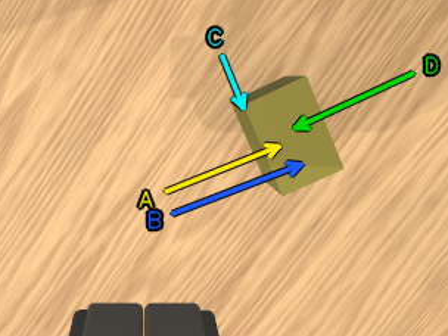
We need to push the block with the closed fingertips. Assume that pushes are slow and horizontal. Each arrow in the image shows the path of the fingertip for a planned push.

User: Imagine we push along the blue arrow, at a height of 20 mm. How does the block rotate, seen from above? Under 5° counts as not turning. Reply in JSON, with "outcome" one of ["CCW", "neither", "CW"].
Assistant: {"outcome": "CCW"}
